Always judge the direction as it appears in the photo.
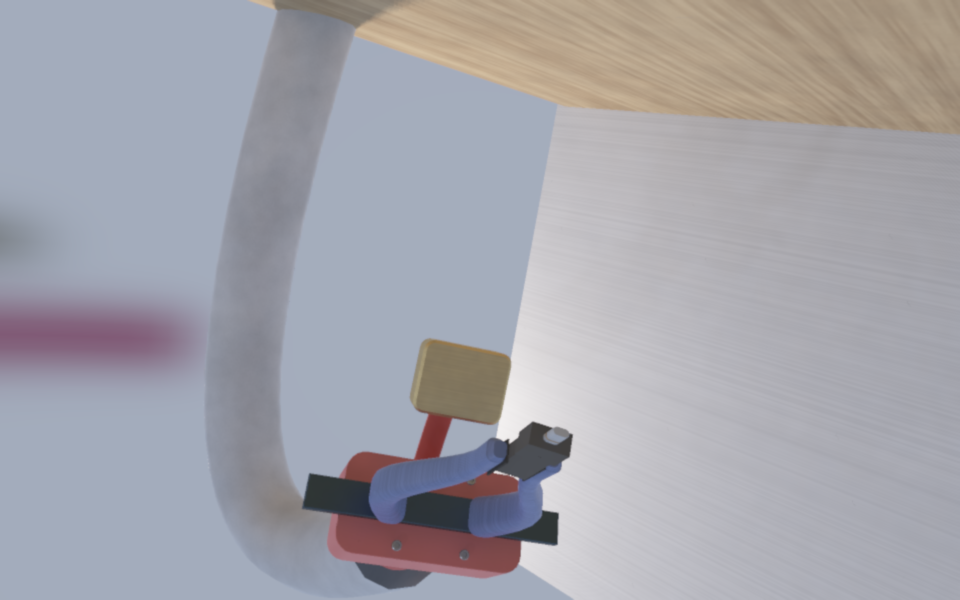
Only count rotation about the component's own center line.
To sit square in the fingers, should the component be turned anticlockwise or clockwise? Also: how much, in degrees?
anticlockwise, 7°
